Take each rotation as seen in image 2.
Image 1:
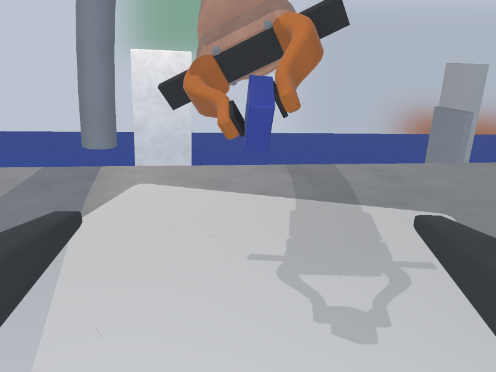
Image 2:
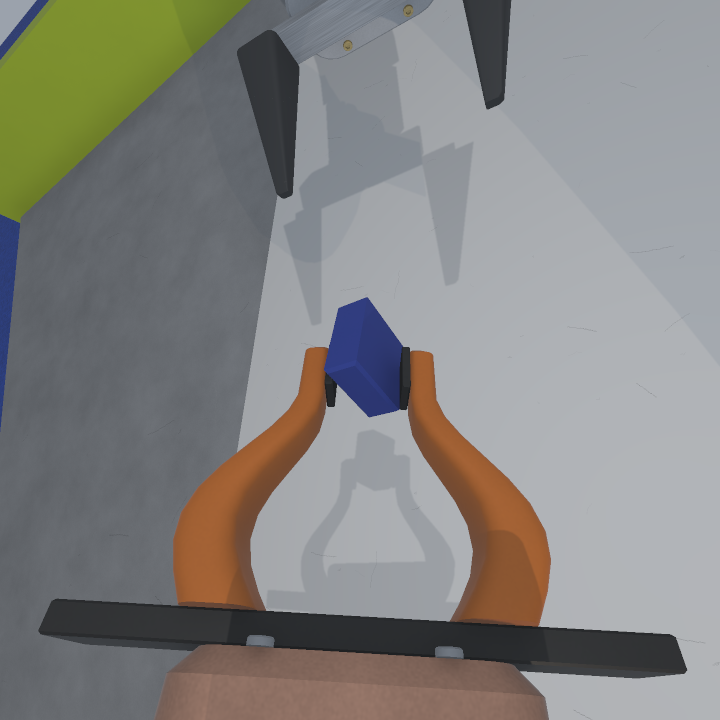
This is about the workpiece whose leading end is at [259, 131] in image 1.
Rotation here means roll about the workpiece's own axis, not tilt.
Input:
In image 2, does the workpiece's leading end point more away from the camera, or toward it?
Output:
Away
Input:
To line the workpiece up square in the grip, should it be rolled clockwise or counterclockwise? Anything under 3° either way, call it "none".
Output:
Clockwise
